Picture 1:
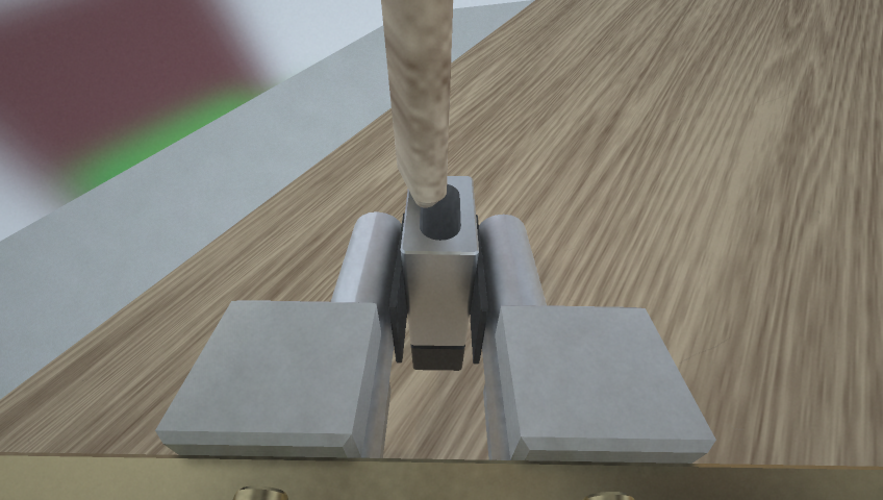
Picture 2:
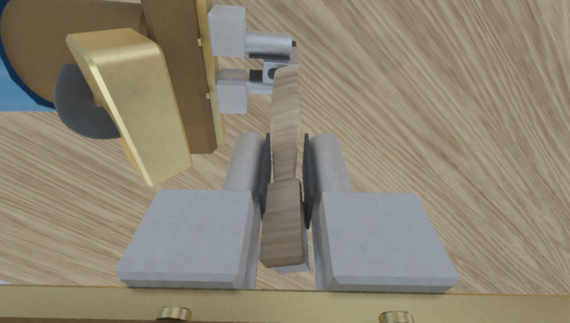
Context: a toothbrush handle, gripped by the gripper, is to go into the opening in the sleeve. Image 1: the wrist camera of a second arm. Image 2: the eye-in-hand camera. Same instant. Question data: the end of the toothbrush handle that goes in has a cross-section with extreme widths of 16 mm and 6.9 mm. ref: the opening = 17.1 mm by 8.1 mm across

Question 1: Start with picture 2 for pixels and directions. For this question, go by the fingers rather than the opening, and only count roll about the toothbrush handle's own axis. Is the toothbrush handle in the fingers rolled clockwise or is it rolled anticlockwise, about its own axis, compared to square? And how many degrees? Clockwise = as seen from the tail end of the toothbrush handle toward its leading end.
17° anticlockwise

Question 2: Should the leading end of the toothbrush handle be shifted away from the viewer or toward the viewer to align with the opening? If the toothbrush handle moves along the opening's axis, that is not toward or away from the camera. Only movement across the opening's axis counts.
Away

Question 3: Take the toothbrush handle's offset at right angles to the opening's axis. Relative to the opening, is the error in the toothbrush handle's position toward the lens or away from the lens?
Toward the lens

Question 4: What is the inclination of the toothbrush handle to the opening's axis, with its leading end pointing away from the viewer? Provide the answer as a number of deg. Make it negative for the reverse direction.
0

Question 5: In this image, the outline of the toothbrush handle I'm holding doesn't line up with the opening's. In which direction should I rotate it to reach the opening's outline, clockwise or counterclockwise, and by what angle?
Clockwise, 22°.

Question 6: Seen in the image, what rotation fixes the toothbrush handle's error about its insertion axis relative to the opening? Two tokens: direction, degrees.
clockwise 22

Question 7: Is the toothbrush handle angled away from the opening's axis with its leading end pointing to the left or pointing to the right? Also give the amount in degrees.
1° right
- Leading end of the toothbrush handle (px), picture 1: (421, 192)
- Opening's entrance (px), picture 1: (440, 209)
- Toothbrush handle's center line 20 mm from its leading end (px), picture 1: (418, 99)
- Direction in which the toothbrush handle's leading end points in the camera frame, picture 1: [-0.01, 0.67, 0.74]
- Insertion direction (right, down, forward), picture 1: [-0.01, 0.69, 0.73]
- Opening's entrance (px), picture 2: (280, 74)
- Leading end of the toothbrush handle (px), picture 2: (286, 69)
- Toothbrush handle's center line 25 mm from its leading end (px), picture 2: (286, 87)
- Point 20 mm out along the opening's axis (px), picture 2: (279, 88)
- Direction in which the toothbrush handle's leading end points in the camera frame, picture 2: [0.02, -0.67, 0.74]
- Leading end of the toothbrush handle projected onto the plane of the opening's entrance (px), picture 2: (286, 68)
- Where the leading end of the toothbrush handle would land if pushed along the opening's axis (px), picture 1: (421, 196)

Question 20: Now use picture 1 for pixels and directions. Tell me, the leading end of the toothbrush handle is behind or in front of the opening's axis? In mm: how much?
4.1 mm behind

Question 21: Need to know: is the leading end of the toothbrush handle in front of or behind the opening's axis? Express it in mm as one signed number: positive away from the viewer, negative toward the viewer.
4.1
